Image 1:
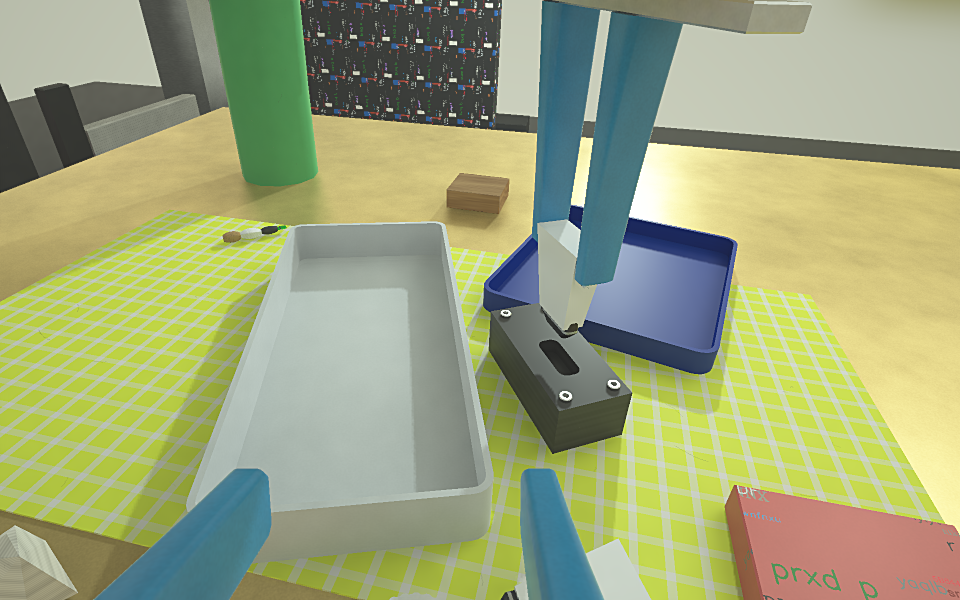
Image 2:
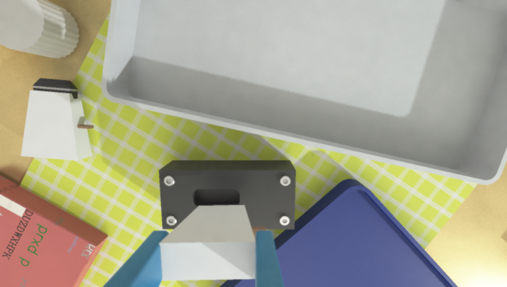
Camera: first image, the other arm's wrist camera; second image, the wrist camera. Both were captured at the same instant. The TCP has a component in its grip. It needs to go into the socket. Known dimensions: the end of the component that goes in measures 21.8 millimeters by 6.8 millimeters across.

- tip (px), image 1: (558, 328)
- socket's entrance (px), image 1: (558, 356)
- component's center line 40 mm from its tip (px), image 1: (570, 244)
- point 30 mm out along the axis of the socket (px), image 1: (567, 298)
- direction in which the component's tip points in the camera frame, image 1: [-0.04, 0.84, 0.53]
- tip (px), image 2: (223, 208)
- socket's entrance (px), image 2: (216, 198)
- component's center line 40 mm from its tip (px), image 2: (209, 255)
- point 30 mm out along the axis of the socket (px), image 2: (206, 223)
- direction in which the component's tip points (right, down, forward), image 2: [0.00, -0.17, 0.99]
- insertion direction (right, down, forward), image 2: [0.00, -0.17, 0.99]
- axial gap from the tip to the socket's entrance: 11 mm
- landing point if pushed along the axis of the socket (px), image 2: (226, 200)
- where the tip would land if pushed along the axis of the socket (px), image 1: (555, 349)
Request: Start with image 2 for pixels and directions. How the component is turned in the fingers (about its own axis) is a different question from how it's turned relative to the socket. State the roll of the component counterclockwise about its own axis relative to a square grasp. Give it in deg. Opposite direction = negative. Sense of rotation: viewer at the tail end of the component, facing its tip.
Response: 1
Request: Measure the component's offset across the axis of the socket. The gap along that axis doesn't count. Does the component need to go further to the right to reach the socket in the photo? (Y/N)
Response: N
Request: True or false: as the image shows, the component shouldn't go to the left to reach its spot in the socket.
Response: False
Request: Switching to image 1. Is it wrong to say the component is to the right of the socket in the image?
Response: Yes
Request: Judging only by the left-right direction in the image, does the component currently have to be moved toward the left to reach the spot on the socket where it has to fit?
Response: No
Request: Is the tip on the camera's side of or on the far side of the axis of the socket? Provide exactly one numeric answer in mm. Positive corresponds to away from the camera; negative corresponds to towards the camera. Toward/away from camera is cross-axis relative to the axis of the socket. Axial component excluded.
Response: 5
